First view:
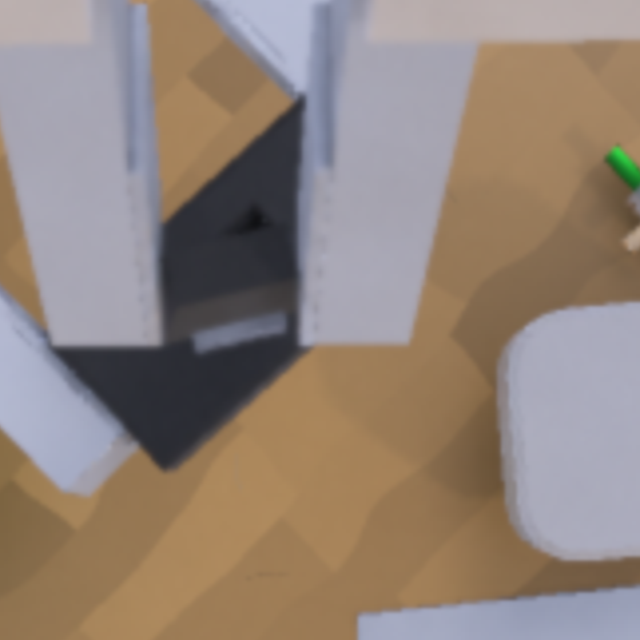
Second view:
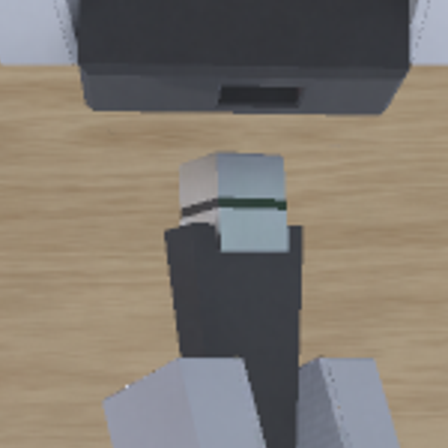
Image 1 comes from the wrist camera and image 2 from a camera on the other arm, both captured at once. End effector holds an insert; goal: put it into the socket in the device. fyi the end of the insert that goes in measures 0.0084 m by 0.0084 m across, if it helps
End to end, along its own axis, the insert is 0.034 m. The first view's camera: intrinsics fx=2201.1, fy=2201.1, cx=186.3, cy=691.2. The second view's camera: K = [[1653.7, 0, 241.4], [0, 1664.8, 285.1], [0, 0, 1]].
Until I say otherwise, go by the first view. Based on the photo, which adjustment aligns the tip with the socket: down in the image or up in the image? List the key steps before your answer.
Tip at (230, 298), socket at (250, 271)
Gap along the axis ≈ 6.7 mm
Pushed straight in, it lands at (234, 302)
Its miss has a component of 31.4 px down in the image
Scale that way ≈ 10.49 px/mm
Offset = 31.4 / 10.49 = 3.0 mm
Answer: Up
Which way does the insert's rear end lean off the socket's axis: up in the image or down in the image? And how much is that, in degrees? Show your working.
Tip at (230, 298)
30 mm back along its center line: (230, 269)
If it were straight, that would be at (206, 275)
The difference has a component of 5.2 px up in the image
At about 12.64 px/mm, that's 5.2 / 12.64 = 0.4 mm
Its rear end leans asin(0.4 / 30) = 1° that way, so its tip points down in the image
Answer: Up, 1°
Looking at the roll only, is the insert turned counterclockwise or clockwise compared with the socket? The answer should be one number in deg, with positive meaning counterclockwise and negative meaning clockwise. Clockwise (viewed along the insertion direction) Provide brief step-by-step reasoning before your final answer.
Across its tip, its midline runs from (189, 308) to (271, 287)
Matched to the socket, that would run from (198, 326) to (262, 269)
So it's rolled about 28° clockwise
Answer: -28
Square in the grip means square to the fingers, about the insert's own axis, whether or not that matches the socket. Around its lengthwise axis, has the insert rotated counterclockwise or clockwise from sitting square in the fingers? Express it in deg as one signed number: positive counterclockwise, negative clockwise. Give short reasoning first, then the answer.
Across its tip, its midline runs from (189, 308) to (271, 287)
Square in the fingers, that would run from (187, 298) to (272, 298)
So it's rolled about 14° counterclockwise
Answer: 14
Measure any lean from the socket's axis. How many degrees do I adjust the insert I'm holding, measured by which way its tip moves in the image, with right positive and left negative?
4°
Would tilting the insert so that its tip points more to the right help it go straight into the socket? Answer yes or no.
yes
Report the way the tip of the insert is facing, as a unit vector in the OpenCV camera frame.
[0.02, -0.10, 0.99]
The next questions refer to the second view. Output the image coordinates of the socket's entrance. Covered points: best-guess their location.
(260, 97)
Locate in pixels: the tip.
(230, 159)
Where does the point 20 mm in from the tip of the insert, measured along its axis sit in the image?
(239, 344)
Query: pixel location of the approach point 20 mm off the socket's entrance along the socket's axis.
(259, 280)
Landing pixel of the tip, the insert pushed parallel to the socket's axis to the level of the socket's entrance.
(230, 99)
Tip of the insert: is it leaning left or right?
Left.
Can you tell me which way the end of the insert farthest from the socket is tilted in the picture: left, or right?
Right
